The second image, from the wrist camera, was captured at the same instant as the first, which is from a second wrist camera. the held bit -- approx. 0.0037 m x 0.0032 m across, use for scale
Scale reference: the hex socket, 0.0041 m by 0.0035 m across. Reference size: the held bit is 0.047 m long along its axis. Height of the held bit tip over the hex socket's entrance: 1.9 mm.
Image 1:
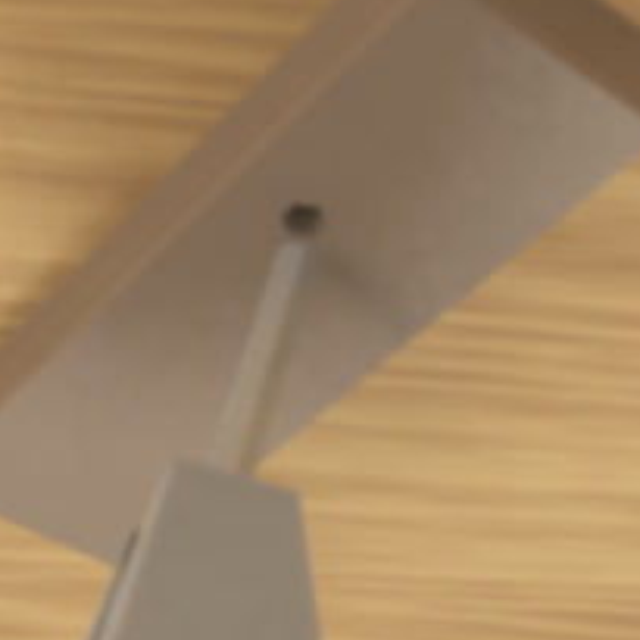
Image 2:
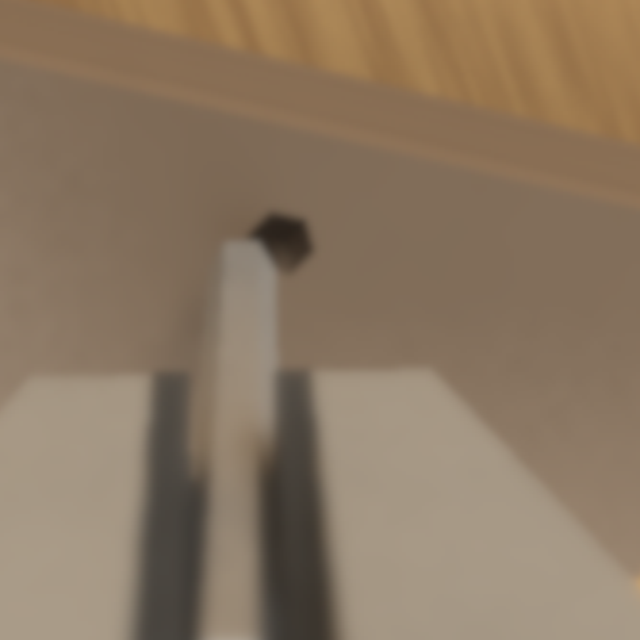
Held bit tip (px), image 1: (299, 256)
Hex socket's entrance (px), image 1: (304, 220)
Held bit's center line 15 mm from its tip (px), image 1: (256, 391)
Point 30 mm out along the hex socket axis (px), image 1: (260, 519)
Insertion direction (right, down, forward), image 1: [0.00, -0.71, 0.70]
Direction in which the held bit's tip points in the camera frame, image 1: [0.12, -0.69, 0.72]
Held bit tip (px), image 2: (242, 268)
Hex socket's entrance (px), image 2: (280, 243)
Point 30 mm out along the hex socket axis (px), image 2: (301, 527)
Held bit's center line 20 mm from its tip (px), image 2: (238, 400)
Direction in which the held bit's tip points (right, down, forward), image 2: [-0.02, -0.09, 1.00]
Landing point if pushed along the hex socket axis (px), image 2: (241, 254)
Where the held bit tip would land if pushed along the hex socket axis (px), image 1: (301, 240)

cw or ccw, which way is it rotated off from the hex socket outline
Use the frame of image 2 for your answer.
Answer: ccw

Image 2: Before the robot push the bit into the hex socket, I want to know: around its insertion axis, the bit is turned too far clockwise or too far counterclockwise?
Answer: Too far counterclockwise

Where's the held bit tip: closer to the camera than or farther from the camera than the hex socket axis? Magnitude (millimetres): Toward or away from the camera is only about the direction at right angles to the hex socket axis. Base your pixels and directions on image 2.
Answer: 1 mm farther

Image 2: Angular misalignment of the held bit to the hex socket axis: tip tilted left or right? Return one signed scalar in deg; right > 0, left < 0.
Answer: 1

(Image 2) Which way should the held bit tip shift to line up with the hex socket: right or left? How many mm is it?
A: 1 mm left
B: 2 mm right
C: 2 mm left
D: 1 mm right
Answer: B

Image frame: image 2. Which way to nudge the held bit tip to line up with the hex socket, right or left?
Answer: Right

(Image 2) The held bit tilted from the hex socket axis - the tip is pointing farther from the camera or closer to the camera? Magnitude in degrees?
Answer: 7° farther
